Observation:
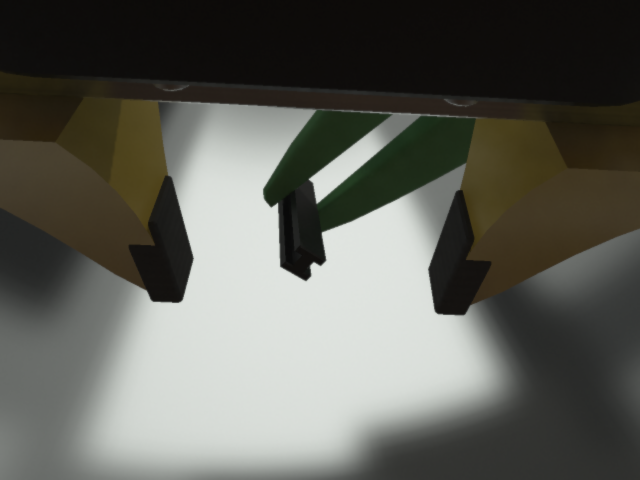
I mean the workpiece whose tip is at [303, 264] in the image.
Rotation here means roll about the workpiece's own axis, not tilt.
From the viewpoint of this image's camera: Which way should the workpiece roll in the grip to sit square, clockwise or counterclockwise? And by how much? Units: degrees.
17 degrees clockwise
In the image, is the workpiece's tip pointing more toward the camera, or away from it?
toward
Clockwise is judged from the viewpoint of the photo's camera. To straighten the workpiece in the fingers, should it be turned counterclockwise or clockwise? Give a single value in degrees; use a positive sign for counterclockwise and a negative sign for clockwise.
-17
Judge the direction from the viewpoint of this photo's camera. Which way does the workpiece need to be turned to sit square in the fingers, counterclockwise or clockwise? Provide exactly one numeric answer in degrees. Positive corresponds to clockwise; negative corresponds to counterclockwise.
17
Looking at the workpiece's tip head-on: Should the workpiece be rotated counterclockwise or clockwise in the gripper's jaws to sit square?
clockwise
